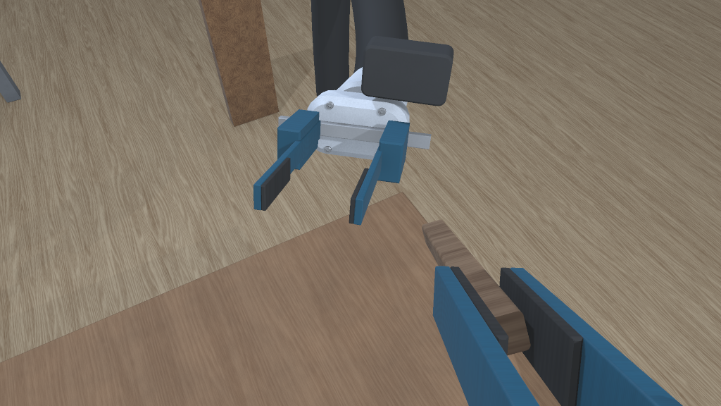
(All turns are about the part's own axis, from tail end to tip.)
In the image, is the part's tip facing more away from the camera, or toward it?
Away
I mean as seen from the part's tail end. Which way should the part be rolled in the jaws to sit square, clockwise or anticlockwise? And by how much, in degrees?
17° clockwise
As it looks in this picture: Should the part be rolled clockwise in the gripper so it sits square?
Yes
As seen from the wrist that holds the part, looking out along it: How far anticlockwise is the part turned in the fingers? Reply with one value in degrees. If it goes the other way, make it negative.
+17
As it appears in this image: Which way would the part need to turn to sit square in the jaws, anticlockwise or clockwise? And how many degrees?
17° clockwise
